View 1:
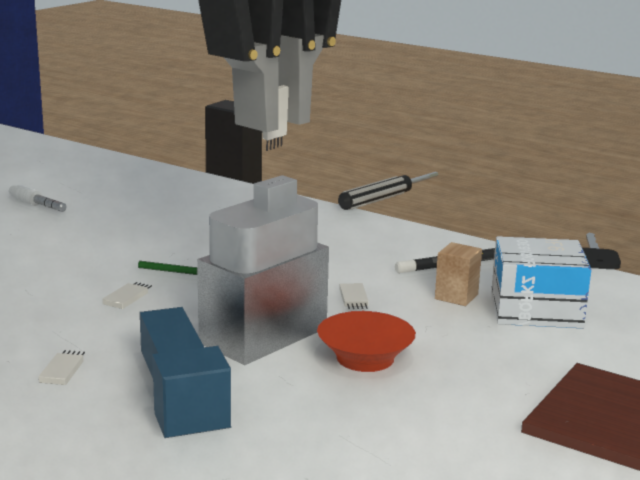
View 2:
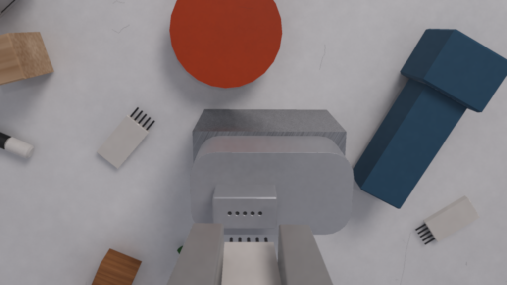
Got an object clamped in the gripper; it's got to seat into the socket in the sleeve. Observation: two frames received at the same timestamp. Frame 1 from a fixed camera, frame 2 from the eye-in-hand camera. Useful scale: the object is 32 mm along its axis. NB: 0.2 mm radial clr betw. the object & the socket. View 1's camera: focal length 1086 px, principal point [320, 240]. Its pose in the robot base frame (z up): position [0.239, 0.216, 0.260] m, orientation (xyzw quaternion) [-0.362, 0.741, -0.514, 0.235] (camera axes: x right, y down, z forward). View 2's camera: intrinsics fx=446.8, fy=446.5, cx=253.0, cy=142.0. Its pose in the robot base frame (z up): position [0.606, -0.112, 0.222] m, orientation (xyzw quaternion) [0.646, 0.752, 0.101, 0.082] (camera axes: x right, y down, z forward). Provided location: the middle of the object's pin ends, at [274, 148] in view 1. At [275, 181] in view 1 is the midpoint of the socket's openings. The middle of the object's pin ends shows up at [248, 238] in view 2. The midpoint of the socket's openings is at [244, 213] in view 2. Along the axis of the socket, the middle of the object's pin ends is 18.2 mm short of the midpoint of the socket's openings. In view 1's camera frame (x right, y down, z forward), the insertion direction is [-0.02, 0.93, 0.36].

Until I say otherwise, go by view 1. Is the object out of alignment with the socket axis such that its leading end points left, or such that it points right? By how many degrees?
2° left
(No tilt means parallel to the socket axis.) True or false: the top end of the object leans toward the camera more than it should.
True
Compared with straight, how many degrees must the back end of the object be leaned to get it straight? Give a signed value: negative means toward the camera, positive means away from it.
+4°
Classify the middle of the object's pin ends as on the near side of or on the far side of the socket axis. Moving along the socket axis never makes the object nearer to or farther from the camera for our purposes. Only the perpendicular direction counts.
Near side
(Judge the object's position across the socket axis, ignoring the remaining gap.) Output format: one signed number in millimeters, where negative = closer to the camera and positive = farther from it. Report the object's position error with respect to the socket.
-1.0
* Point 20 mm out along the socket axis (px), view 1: [275, 144]
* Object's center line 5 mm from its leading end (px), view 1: [274, 139]
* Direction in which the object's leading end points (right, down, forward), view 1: [-0.05, 0.91, 0.42]
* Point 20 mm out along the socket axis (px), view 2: [244, 241]
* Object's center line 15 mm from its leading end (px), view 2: [249, 262]
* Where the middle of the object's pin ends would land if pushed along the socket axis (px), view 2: [248, 213]
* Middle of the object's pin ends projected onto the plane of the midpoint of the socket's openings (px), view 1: [273, 182]
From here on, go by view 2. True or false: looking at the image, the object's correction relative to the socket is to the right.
False
